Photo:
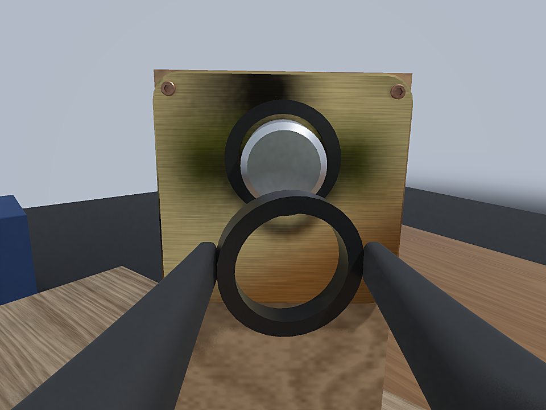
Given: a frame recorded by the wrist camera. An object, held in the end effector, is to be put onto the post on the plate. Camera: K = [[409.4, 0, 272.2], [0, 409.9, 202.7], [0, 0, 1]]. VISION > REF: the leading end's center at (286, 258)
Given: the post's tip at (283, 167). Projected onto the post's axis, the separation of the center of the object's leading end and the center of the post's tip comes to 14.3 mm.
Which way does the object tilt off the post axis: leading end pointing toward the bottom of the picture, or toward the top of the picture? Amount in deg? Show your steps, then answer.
Leading end at (286, 258)
10 mm back along its center line: (296, 275)
If it were straight, that would be at (288, 275)
The difference has a component of 0.6 px toward the bottom of the picture
At about 3.99 px/mm, that's 0.6 / 3.99 = 0.2 mm
Its tail end leans asin(0.2 / 10) = 1° that way, so its leading end points toward the top of the picture
So: up, 1°

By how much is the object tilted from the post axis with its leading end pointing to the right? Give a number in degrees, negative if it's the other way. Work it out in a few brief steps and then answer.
Leading end at (286, 258)
10 mm back along its center line: (296, 275)
If it were straight, that would be at (288, 275)
The difference has a component of 8.0 px to the right
At about 4.31 px/mm, that's 8.0 / 4.31 = 1.9 mm
Its tail end leans asin(1.9 / 10) = 11° that way, so its leading end points to the left
So: -11

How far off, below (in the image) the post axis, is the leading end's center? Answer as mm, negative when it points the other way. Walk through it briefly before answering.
Leading end at (286, 258), post at (283, 167)
Gap along the axis ≈ 14.3 mm
Pushed straight on, it lands at (285, 240)
Its miss has a component of 72.7 px toward the bottom of the picture
Scale that way ≈ 3.43 px/mm
Offset = 72.7 / 3.43 = 21.2 mm
So: +21.2
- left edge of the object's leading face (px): (215, 264)
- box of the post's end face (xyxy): [247, 130, 320, 202]
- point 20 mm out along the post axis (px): (286, 181)
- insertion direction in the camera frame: [0.00, -0.25, 0.97]
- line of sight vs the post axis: 9°
